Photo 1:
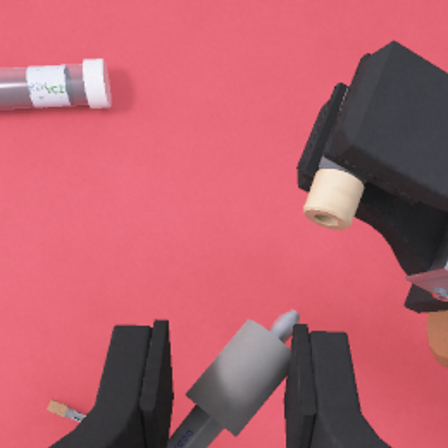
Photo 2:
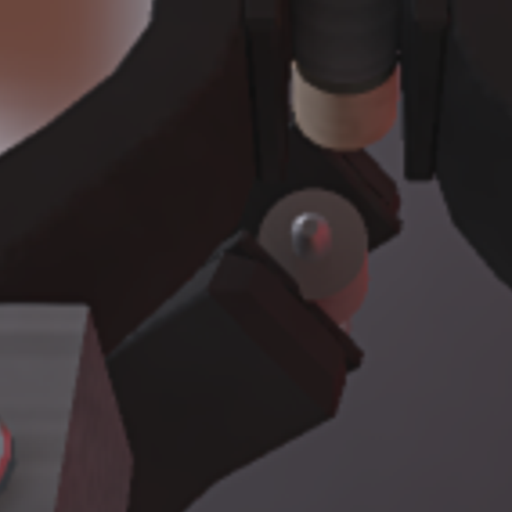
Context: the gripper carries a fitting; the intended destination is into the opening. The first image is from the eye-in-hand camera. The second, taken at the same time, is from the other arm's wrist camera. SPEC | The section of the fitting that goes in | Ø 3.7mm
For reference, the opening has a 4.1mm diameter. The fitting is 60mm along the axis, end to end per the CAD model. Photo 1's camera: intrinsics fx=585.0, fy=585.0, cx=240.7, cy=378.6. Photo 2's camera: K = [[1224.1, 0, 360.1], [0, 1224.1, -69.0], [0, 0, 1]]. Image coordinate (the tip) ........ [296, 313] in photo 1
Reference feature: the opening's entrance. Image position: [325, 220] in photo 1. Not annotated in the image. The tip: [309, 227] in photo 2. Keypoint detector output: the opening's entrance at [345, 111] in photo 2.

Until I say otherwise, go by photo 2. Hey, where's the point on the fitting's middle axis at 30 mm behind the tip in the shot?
[322, 293]

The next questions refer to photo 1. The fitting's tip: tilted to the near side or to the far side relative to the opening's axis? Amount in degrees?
far side, 5°

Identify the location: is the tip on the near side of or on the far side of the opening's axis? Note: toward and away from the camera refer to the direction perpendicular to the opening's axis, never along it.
near side

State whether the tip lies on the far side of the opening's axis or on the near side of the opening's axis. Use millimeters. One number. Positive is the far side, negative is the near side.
-3.3

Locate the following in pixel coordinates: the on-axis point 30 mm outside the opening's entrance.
[266, 385]

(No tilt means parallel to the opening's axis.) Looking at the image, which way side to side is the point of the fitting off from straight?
Right

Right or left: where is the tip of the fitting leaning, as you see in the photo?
right

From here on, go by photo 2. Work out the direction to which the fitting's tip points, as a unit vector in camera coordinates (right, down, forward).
[-0.01, -0.47, -0.88]

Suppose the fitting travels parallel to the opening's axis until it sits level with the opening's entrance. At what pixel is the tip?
[305, 108]

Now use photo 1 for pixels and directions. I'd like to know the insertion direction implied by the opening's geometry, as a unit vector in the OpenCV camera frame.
[0.34, -0.94, 0.03]

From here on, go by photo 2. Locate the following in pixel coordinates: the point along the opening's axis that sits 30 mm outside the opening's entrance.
[345, 303]

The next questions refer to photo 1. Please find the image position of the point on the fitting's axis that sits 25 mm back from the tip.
[198, 430]

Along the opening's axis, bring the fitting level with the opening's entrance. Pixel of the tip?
[331, 215]

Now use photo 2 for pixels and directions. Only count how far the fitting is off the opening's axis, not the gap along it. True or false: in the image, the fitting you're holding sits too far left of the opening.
True
